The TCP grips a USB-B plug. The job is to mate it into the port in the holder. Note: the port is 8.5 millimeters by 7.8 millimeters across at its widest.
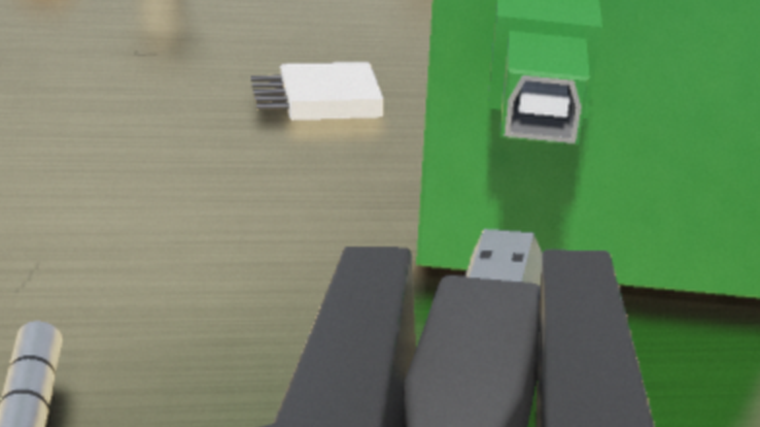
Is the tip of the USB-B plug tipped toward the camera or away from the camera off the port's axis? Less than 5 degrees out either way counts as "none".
none
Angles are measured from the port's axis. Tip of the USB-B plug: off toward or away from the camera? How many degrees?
Away, 3°
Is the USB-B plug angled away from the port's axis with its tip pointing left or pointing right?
right
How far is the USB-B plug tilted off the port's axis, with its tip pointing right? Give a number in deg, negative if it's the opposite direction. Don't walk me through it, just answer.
7
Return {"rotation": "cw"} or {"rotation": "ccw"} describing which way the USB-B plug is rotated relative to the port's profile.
{"rotation": "ccw"}
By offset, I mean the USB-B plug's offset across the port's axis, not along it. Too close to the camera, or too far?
Too far.
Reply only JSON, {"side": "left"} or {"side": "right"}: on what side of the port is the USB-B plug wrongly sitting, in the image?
{"side": "left"}
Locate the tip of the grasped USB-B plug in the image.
[508, 257]
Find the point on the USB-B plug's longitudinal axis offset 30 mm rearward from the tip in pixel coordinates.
[463, 423]
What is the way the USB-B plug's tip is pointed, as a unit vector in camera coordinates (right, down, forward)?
[0.15, -0.58, 0.80]
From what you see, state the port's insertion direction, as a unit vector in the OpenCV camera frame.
[0.03, -0.63, 0.78]
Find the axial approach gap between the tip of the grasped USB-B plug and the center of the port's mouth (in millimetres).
31 mm
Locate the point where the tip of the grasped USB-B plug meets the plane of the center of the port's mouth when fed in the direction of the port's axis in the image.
[512, 130]
